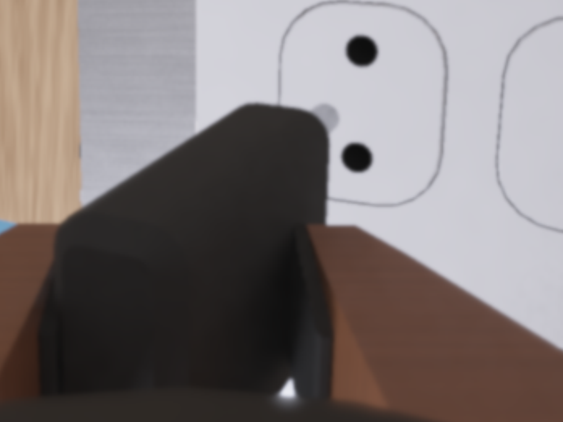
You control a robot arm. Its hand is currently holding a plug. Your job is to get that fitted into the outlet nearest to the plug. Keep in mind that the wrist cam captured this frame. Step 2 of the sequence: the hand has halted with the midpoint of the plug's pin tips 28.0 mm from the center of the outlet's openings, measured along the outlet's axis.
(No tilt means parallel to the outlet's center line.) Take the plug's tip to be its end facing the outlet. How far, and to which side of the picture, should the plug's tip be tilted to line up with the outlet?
3.7° to the left

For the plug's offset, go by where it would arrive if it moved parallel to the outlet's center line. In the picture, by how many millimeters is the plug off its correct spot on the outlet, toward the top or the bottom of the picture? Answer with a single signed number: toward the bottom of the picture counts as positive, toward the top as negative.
+3.9 mm

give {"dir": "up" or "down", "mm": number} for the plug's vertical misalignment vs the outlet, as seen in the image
{"dir": "down", "mm": 3.9}

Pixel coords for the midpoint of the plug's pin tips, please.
(323, 178)

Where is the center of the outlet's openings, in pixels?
(359, 105)

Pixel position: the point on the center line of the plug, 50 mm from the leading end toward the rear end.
(175, 328)

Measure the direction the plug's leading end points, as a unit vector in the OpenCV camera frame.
[0.42, -0.21, 0.88]

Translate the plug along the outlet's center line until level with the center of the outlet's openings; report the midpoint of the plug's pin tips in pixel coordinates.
(362, 127)
